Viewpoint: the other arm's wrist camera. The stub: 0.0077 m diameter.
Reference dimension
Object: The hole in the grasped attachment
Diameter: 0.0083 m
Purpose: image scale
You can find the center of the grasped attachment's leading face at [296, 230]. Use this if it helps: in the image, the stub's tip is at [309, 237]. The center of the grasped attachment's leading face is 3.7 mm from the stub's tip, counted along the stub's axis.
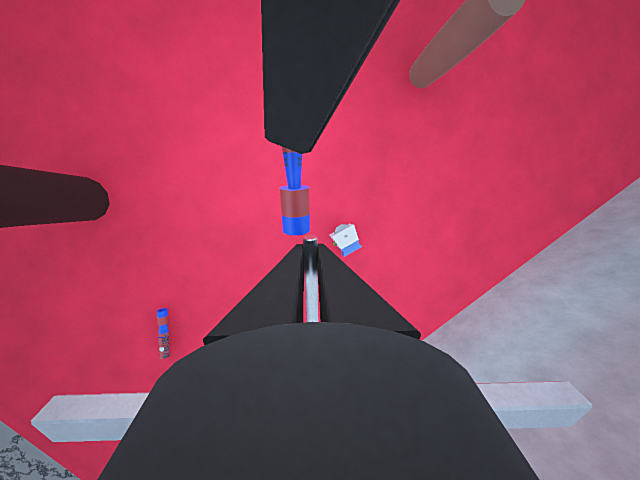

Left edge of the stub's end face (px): [303, 237]
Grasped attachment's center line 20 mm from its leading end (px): [294, 191]
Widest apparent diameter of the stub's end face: 13 px
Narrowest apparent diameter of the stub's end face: 5 px
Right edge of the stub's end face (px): [316, 236]
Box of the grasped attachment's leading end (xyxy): [282, 226, 310, 235]
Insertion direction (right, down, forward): [0.02, 0.92, 0.39]
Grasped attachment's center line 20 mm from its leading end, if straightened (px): [294, 190]
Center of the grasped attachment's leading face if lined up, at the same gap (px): [309, 230]
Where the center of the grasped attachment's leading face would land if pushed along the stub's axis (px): [296, 237]
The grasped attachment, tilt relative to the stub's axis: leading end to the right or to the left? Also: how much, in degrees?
0 degrees
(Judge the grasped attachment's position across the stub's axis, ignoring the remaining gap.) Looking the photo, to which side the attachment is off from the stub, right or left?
Left
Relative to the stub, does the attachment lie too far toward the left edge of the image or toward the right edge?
It lies too far toward the left edge.
